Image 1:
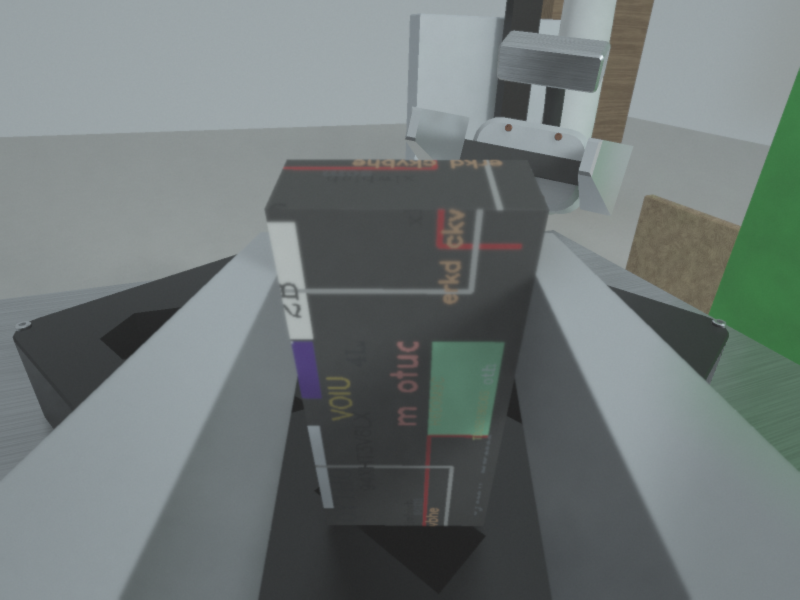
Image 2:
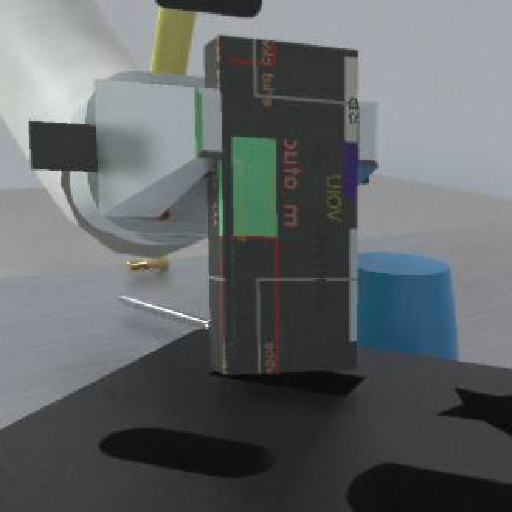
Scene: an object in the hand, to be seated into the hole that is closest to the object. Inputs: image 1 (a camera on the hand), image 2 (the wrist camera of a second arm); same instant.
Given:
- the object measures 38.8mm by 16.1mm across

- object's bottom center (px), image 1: (405, 495)
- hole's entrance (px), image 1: (396, 512)
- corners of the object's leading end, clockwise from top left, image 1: (334, 467), (476, 467), (483, 526), (327, 525)
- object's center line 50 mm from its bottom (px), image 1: (406, 362)
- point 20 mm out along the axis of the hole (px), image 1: (398, 456)
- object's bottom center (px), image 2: (284, 368)
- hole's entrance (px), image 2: (288, 376)
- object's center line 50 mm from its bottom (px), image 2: (282, 192)
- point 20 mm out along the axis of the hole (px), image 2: (290, 310)
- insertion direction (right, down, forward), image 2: [-0.07, 0.93, 0.35]
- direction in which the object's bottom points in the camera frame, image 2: [-0.01, 0.98, 0.17]
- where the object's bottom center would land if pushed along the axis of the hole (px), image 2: (284, 379)
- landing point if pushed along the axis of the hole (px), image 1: (405, 503)
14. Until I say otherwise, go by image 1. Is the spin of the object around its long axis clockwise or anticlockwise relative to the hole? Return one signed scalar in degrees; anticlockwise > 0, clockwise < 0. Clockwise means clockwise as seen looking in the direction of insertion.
40.4
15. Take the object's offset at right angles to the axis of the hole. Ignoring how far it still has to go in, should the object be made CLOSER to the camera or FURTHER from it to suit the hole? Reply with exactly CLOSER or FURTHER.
CLOSER
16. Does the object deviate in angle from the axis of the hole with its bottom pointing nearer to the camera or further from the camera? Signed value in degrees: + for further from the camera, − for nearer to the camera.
11.0
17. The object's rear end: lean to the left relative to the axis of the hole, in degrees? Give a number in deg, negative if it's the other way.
1.3
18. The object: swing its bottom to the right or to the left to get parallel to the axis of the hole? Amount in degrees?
left, 1.3°
